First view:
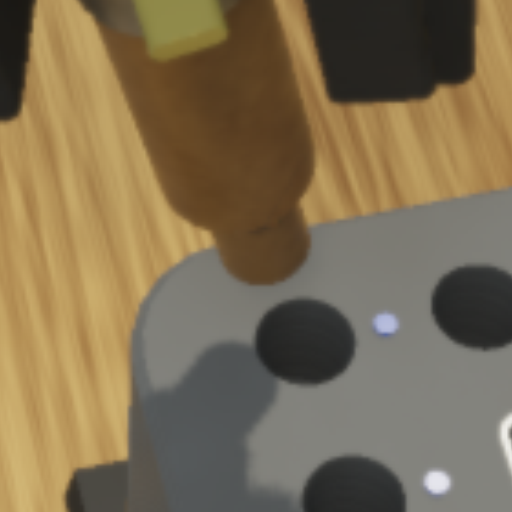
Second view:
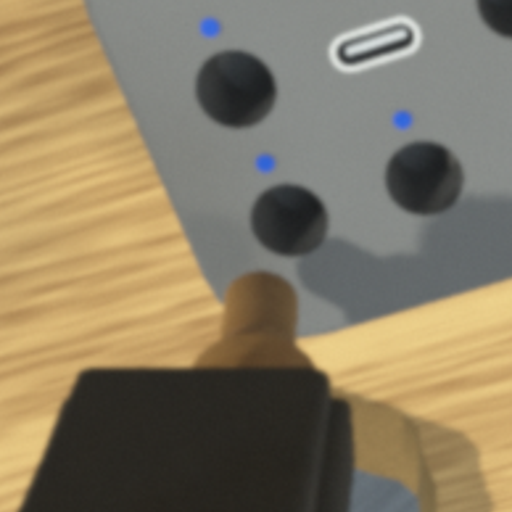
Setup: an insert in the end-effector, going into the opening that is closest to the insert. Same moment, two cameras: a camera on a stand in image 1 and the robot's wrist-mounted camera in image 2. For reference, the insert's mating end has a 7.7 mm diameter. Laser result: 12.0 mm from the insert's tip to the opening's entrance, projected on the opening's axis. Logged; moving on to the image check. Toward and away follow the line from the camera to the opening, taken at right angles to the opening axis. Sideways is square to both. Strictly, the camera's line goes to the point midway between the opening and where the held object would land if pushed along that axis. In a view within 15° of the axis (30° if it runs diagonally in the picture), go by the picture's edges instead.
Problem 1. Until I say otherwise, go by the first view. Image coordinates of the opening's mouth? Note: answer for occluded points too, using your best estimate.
[305, 341]
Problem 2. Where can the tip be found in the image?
[265, 246]
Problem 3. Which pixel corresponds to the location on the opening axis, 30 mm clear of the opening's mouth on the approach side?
[330, 144]
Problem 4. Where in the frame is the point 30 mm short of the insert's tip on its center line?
[199, 53]
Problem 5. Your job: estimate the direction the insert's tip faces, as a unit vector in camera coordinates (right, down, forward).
[0.18, 0.45, 0.88]
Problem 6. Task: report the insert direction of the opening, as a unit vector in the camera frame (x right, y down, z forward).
[-0.04, 0.51, 0.86]
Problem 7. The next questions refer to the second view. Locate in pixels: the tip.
[261, 299]
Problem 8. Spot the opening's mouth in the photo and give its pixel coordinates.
[289, 220]
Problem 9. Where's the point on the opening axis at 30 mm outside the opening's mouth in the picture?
[249, 339]
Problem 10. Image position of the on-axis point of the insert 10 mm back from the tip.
[256, 359]
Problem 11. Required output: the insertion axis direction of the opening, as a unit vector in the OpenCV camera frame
[-0.01, -0.38, 0.92]
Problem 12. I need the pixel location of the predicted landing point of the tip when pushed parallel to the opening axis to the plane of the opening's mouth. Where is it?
[276, 255]
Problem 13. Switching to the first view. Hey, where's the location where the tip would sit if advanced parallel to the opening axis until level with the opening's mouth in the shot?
[258, 321]
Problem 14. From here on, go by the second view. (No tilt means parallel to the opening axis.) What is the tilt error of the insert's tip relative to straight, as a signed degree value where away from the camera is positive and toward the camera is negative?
-10°
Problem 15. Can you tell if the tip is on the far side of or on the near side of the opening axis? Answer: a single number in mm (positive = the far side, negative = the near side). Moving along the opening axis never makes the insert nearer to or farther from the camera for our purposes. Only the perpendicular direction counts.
+4.5
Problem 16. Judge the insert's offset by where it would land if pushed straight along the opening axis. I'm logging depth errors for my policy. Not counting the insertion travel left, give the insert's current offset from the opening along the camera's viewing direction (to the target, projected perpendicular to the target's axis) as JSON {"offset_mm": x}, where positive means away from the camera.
{"offset_mm": 4.5}
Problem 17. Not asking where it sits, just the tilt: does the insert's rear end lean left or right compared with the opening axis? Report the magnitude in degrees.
right, 8 degrees
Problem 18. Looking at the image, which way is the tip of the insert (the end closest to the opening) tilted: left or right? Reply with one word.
left
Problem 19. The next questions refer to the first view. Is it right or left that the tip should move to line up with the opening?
right
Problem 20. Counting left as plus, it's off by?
4.2 mm
